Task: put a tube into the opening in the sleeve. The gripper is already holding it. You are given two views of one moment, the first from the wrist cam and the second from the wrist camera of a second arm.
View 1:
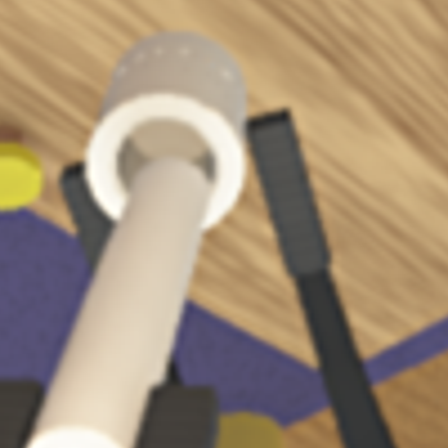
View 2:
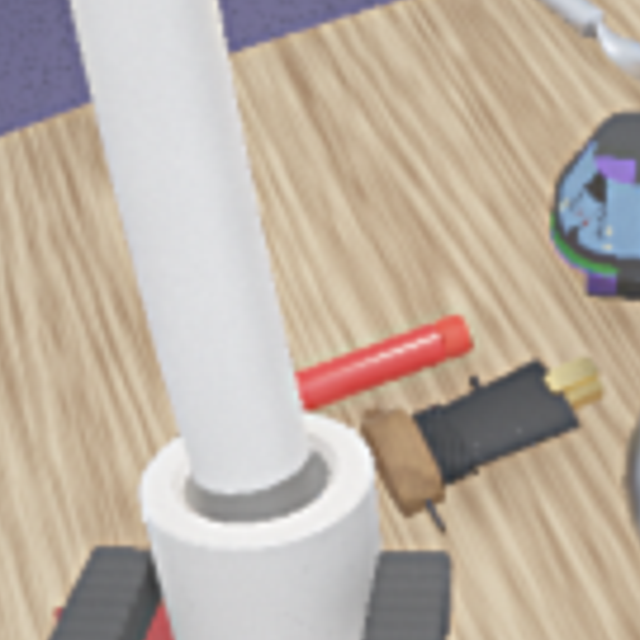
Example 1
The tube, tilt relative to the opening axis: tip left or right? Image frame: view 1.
right

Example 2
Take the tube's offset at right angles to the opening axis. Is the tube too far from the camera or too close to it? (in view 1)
Too far from the camera, by 2.5 mm.

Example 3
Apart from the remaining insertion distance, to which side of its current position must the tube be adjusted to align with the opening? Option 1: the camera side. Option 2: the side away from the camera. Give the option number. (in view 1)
1

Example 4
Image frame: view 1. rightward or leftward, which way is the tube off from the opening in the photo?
rightward

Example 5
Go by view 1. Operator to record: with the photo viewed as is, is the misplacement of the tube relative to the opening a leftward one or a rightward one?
Rightward
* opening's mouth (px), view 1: (164, 168)
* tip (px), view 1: (171, 194)
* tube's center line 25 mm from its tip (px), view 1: (147, 265)
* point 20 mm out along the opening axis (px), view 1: (156, 221)
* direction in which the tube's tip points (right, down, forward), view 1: [0.02, -0.50, 0.86]
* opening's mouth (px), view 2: (255, 472)
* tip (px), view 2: (250, 457)
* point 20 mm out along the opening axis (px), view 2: (232, 325)
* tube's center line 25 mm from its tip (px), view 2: (201, 261)
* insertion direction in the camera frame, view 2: [0.00, 0.83, 0.55]
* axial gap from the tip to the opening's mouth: 4.4 mm
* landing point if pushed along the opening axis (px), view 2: (255, 488)
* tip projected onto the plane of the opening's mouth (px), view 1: (173, 183)
